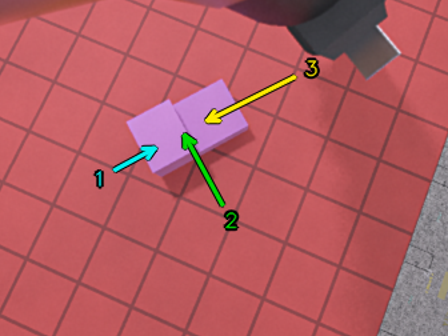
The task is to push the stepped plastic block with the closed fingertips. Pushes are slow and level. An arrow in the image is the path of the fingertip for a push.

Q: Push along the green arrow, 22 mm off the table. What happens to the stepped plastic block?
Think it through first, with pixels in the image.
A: The push goes from (222, 204) to (184, 135).
In the image, it goes mostly up.
The center of mass is at (182, 131).
The push's line passes through the center of mass.
Pushing up, through the center of mass, slides it with almost no turn.
Answer: It slides along with almost no turn.
